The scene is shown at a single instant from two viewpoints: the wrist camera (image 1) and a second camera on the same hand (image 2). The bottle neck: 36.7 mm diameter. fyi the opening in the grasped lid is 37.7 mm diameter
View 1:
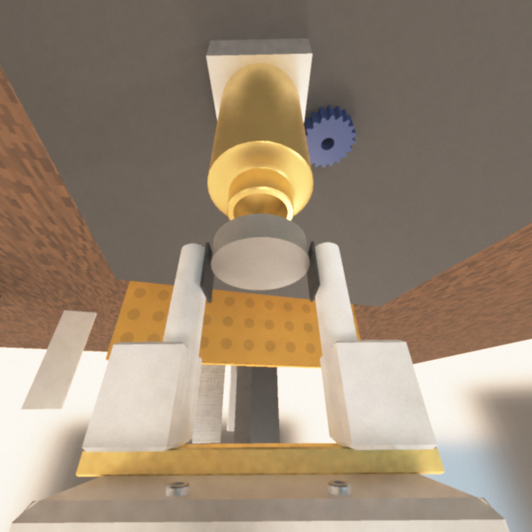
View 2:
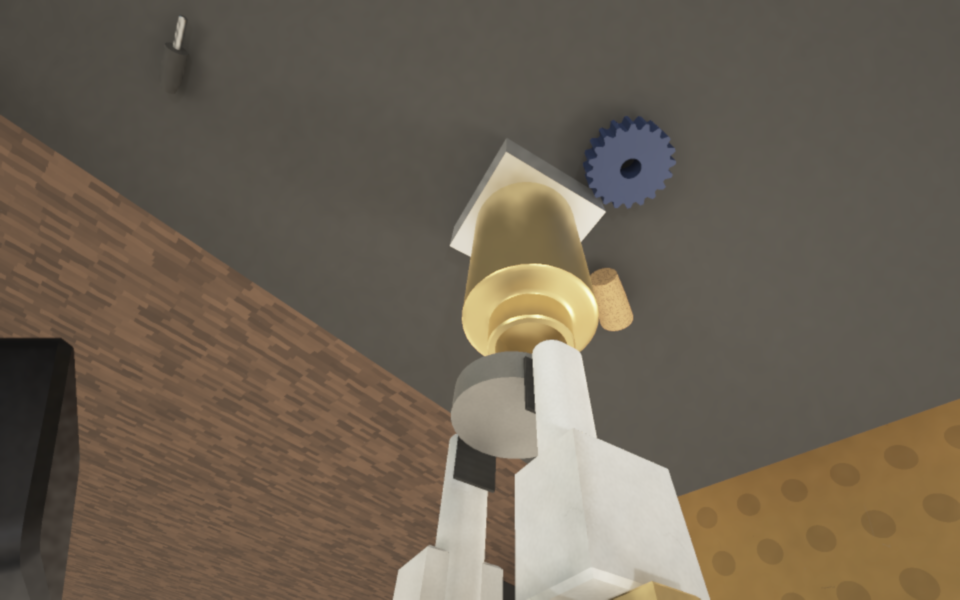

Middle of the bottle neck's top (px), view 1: (260, 214)
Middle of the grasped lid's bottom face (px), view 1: (260, 246)
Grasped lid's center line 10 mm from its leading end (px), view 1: (260, 264)
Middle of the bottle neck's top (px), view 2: (531, 350)
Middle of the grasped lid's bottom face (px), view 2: (513, 394)
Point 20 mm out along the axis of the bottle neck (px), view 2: (532, 387)
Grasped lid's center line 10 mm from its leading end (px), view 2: (513, 417)
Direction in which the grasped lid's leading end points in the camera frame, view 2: [0.07, -0.58, 0.81]
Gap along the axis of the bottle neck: 27.7 mm
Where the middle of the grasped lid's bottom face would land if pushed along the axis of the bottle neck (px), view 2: (513, 341)
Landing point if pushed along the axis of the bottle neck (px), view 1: (260, 202)

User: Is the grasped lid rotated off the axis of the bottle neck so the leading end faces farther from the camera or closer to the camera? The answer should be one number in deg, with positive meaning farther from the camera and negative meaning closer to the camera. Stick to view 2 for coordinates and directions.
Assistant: 1.5

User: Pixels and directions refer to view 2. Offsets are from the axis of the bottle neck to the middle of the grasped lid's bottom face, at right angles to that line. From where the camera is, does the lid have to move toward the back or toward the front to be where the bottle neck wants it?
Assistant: back

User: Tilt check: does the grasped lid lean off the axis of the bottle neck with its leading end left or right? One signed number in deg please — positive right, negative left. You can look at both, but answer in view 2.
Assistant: 0.5

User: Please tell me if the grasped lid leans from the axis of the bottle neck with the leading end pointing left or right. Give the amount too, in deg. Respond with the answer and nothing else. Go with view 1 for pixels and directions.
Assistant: 0.9° left

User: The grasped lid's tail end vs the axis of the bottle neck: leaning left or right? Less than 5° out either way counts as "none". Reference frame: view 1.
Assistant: none

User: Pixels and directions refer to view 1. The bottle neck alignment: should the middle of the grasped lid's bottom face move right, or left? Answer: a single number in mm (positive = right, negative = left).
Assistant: 0.2
